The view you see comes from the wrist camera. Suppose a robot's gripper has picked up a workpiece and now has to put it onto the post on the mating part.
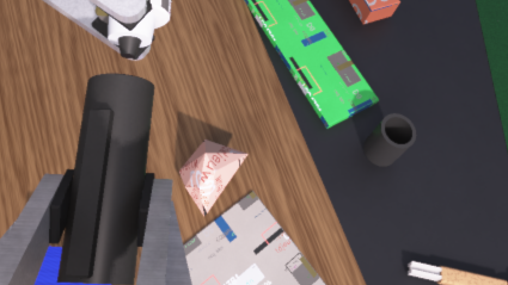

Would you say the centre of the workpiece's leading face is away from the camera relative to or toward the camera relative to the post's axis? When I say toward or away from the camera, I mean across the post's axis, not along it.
toward

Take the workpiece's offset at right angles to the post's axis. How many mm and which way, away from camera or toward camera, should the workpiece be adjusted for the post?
8.7 mm away from the camera.

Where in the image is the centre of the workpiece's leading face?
[121, 83]

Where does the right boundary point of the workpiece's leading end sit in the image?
[154, 86]

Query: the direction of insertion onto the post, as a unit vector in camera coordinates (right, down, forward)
[0.03, -0.90, 0.43]

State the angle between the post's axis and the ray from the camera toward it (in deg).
70.8

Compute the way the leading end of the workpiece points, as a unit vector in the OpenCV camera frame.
[0.04, -0.90, 0.43]

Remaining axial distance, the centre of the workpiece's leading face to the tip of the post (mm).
10.8 mm

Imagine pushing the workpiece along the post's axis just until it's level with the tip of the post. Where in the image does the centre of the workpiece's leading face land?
[126, 45]
